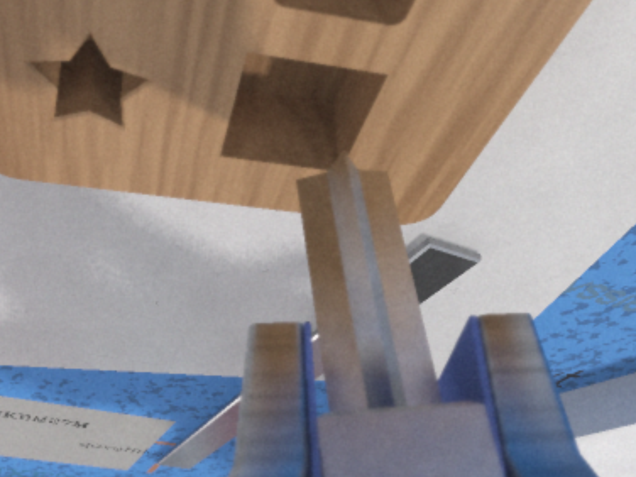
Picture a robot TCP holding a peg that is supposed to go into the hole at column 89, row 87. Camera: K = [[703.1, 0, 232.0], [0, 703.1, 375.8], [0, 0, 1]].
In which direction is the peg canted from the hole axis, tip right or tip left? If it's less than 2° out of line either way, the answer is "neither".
Left

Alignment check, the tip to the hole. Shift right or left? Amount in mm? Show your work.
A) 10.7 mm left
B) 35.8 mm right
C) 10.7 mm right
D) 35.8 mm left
Tip at x=340, y=186, hole at x=89, y=87
Gap along the axis ≈ 11.5 mm
Pushed straight in, it lands at x=334, y=126
Its miss has a component of 245.0 px right
Scale that way ≈ 6.84 px/mm
Offset = 245.0 / 6.84 = 35.8 mm
So: D

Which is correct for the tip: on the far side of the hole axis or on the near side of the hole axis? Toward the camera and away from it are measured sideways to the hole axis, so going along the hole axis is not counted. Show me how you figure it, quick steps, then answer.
Tip at x=340, y=186, hole at x=89, y=87
Gap along the axis ≈ 11.5 mm
Pushed straight in, it lands at x=334, y=126
Its miss has a component of 37.4 px to the far side
Scale that way ≈ 5.26 px/mm
Offset = 37.4 / 5.26 = 7.1 mm
So: Far side

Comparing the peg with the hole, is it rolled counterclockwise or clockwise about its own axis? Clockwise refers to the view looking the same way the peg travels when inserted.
Counterclockwise

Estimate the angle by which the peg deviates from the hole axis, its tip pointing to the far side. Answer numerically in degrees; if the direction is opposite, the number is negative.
5

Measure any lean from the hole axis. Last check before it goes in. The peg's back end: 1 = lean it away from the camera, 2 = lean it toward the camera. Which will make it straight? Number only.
1

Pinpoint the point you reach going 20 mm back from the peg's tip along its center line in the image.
x=361, y=298

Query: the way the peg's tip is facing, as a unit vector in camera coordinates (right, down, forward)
[-0.06, -0.86, 0.50]

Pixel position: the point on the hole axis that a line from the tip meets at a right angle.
x=82, y=150
